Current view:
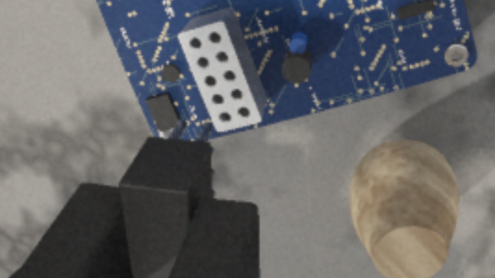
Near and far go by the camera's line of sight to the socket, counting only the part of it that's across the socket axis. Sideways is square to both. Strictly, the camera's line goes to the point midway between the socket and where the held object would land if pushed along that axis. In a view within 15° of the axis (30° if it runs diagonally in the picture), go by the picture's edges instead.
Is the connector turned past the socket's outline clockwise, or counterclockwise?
clockwise
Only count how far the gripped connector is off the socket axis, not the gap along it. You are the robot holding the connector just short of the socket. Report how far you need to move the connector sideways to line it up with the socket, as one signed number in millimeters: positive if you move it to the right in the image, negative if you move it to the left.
-4.3 mm
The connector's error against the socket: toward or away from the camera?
Away
